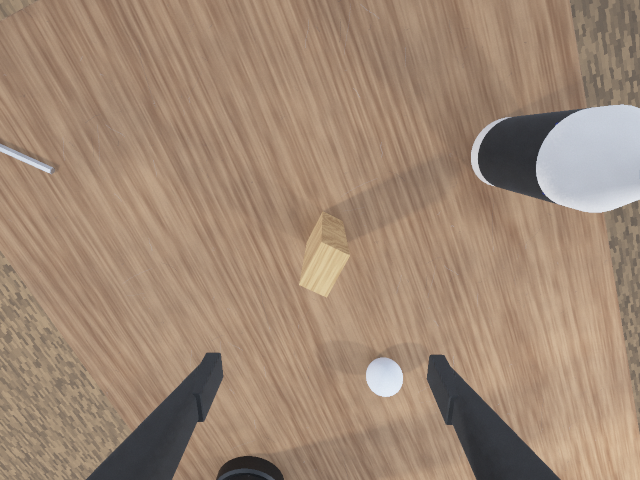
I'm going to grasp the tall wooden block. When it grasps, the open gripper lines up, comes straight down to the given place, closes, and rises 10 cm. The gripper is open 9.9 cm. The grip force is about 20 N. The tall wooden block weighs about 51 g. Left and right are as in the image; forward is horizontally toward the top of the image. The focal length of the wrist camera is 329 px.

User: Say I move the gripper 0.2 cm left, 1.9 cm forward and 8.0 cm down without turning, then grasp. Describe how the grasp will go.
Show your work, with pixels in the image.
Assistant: Open fingertips: [251, 267] and [393, 268]
Their height above the table: 10.8 cm
Way in: clear.
Between the pads: nothing. They close 0.6 cm short of it.
Answer: The fingers miss it, and close on air.

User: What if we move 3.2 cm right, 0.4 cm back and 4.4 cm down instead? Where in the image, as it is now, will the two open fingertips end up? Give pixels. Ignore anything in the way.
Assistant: [296, 323] and [458, 325]

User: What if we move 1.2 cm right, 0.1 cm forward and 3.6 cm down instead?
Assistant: [260, 322] and [429, 324]

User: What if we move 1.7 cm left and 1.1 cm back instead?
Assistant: [191, 383] and [391, 385]

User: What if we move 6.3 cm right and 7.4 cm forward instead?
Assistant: [357, 216] and [598, 217]

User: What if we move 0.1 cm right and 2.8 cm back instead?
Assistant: [229, 411] and [424, 414]

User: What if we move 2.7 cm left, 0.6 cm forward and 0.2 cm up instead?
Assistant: [163, 357] and [373, 359]

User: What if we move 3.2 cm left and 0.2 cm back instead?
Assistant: [157, 367] and [361, 369]

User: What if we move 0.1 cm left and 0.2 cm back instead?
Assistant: [221, 369] and [426, 371]
